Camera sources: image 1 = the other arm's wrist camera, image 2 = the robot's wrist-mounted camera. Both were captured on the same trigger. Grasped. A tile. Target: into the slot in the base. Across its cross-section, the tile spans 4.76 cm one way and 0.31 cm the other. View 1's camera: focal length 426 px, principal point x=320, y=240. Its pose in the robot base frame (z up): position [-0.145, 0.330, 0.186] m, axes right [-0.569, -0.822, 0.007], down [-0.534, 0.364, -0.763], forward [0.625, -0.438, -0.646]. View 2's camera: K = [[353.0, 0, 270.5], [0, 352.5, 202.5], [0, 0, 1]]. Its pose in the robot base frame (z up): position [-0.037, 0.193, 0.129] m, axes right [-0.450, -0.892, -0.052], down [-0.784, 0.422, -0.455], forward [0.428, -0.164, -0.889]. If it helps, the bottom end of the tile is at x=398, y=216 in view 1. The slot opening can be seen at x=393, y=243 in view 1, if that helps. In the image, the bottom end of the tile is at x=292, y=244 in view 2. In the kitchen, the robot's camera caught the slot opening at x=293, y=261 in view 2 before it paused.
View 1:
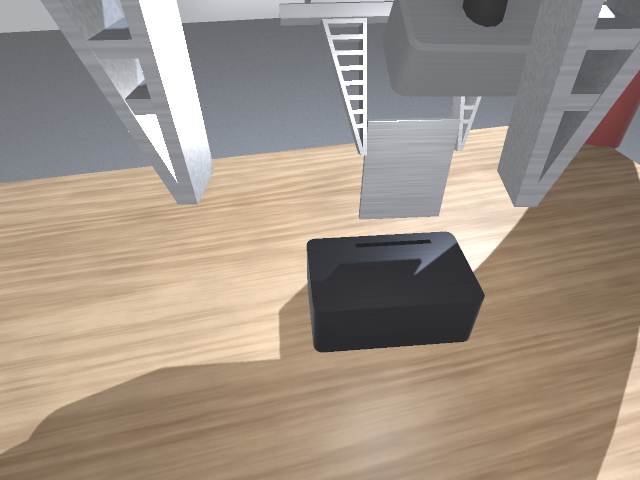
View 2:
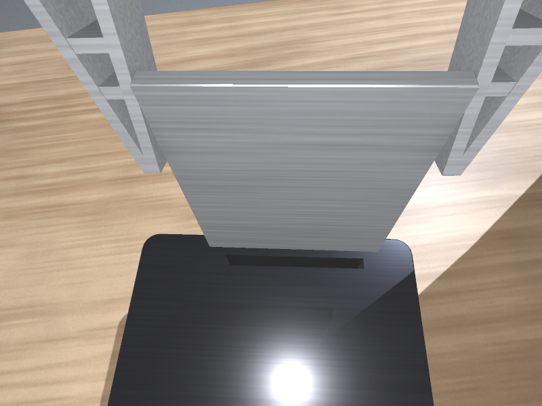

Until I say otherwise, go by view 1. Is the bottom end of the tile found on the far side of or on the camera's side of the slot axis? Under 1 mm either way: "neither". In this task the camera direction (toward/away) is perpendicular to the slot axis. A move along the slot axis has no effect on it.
camera's side

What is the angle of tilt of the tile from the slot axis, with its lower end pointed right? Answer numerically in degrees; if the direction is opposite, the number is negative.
0

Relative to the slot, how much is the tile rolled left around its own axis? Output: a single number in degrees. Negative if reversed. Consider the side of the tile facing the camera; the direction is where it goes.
0

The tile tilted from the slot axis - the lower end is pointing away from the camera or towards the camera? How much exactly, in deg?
towards, 2°

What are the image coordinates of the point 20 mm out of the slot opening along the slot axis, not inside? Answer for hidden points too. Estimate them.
x=397, y=218

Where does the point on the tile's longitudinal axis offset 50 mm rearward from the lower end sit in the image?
x=411, y=137

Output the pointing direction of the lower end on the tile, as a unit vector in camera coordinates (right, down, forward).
[-0.02, 0.79, 0.62]

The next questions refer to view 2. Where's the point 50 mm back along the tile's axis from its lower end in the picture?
x=297, y=126

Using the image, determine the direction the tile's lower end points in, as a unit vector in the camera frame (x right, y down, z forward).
[0.04, 0.49, 0.87]

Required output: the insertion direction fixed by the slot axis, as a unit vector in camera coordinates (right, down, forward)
[0.05, 0.46, 0.89]

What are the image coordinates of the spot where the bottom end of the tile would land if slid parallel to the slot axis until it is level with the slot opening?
x=292, y=267

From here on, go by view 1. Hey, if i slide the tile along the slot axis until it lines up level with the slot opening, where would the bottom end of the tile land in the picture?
x=394, y=245
